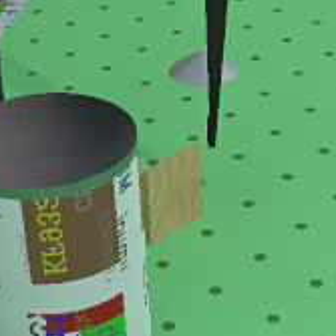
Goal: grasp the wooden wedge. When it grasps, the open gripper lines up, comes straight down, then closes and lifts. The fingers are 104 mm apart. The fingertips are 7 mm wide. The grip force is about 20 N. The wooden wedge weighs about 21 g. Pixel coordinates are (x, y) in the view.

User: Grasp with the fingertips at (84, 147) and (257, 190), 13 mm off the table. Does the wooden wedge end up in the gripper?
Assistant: No.
